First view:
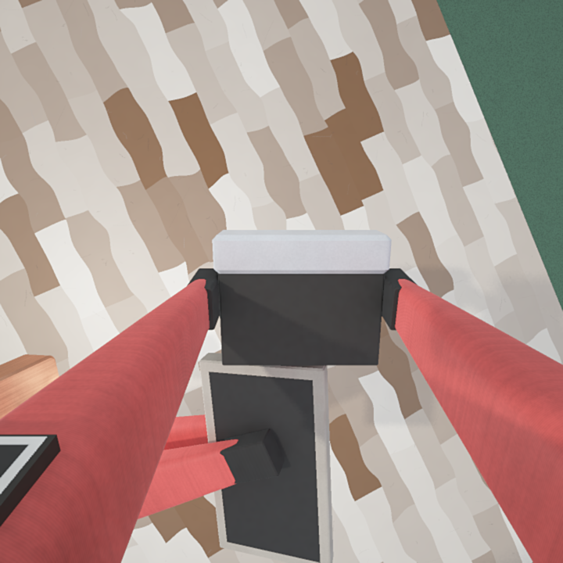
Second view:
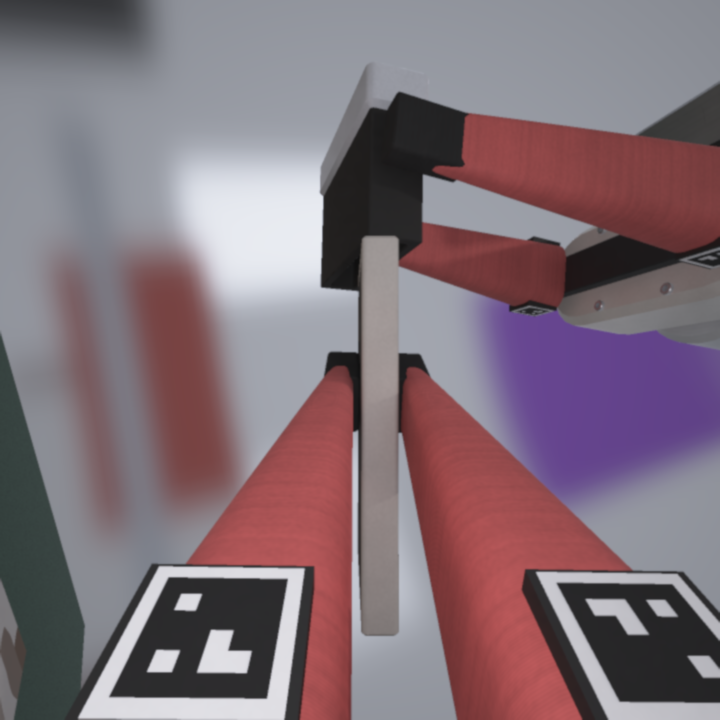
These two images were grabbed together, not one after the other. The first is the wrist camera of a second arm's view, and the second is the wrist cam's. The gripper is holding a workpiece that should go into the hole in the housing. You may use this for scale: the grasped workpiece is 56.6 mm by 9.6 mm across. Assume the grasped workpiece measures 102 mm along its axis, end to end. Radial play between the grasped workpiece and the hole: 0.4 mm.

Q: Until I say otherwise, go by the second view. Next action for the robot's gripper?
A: Tilt the workpiece's back end 4 degrees toward the camera, pivoting on its leading end. Roll it 16 degrees clockwise, as seen from its back end. Shift the workpiece 4 mm left and 16 mm away from the camera. Then push it straight in.

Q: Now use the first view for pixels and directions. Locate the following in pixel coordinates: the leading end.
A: (261, 360)

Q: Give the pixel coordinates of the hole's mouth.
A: (299, 356)

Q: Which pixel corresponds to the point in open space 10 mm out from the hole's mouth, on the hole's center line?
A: (298, 377)

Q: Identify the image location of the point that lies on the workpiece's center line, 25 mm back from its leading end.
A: (265, 411)

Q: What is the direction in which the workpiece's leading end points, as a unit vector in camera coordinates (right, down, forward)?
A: [-0.06, -0.98, -0.21]

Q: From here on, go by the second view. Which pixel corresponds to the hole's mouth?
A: (362, 269)

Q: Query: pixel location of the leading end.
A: (374, 261)

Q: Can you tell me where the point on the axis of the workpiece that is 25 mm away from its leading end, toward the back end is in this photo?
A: (374, 339)

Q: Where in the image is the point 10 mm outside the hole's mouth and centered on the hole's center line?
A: (362, 296)

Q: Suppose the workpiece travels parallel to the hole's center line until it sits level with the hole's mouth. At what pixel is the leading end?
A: (374, 254)

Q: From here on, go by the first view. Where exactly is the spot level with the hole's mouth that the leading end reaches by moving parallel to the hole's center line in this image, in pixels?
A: (261, 355)
